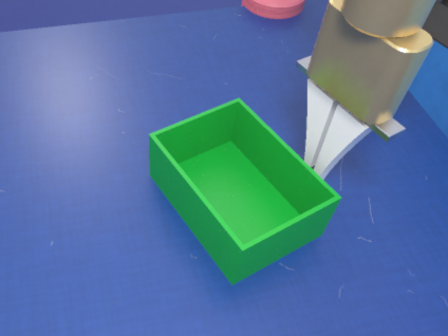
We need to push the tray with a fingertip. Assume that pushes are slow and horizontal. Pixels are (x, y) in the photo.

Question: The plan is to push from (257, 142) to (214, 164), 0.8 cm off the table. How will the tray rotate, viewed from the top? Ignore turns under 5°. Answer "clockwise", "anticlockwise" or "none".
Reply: anticlockwise
